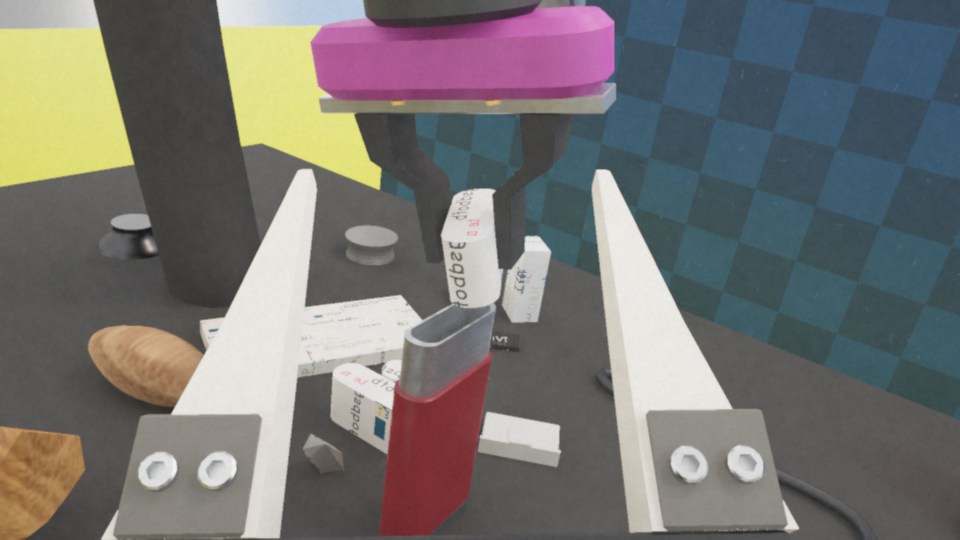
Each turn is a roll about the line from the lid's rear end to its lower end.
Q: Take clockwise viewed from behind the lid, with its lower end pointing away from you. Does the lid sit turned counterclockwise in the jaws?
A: yes

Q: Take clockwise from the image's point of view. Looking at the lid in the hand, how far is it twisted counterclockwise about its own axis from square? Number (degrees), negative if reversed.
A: 15.5
